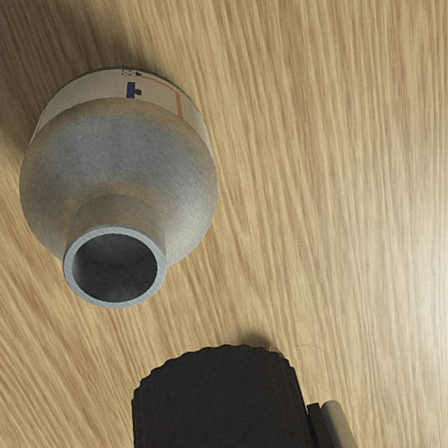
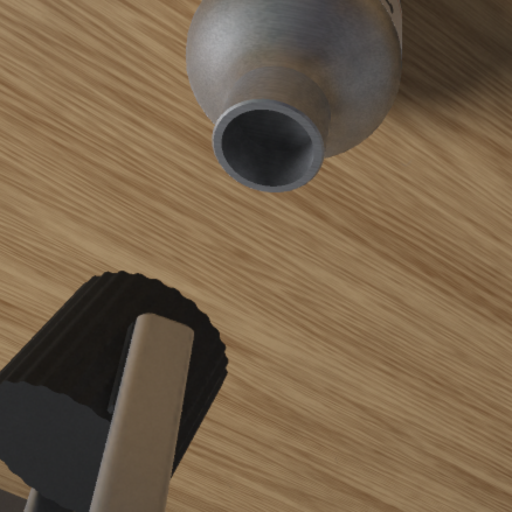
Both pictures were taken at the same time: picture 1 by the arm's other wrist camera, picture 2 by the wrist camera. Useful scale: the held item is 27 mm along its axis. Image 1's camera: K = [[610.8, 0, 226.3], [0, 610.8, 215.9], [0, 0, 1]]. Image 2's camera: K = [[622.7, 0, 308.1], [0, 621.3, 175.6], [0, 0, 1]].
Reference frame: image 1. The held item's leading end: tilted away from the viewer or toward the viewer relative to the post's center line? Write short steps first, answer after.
If it were straight, the held item would be seen about 47° from end-on
It's seen about 59° from end-on
Its tail end leans 59 - 47 = 12° away from the viewer, so its leading end points toward the viewer
=> Toward

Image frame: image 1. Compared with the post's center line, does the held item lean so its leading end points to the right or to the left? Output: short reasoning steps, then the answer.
Leading end at [215, 394]
10 mm back along its center line: [223, 440]
If it were straight, that would be at [220, 434]
The difference has a component of 3.5 px to the right
At about 5.26 px/mm, that's 3.5 / 5.26 = 0.7 mm
Its tail end leans asin(0.7 / 10) = 4° that way, so its leading end points to the left
=> Left
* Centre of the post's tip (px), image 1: [115, 269]
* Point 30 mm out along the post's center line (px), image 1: [108, 348]
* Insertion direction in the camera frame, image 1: [-0.11, -0.51, 0.85]
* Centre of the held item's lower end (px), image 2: [149, 339]
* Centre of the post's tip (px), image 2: [267, 149]
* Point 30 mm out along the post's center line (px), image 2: [241, 235]
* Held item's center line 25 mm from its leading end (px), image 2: [71, 446]
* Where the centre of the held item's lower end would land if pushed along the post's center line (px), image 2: [207, 194]
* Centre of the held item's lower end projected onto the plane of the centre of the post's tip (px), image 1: [198, 264]

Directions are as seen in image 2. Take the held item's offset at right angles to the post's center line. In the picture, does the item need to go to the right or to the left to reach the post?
It needs to go to the right.

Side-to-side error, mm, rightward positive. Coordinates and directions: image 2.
-10.0 mm
